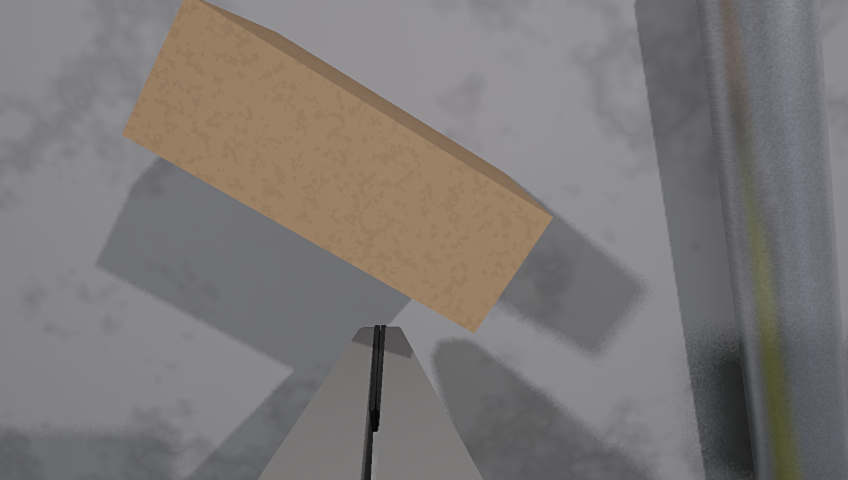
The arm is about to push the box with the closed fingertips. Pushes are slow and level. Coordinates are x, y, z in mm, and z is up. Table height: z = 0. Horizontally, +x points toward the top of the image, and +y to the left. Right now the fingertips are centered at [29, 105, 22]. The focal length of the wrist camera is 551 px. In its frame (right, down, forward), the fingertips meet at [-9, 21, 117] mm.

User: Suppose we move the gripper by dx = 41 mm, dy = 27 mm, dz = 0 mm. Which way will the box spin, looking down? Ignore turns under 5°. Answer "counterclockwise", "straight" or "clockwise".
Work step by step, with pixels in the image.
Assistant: The push goes from [381, 336] to [239, 143].
In the image, it goes mostly up.
The center of mass is at [359, 158].
The push's line passes left of the center of mass.
Pushing up, left of the center of mass, turns it clockwise.
Answer: clockwise
